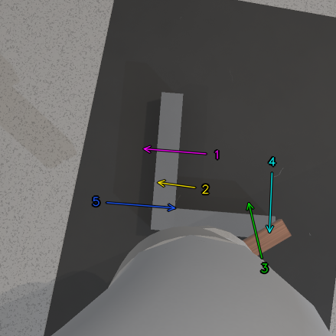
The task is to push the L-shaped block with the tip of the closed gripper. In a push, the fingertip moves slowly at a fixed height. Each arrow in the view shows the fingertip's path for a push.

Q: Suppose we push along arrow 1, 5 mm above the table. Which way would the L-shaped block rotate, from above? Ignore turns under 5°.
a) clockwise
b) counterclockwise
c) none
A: b
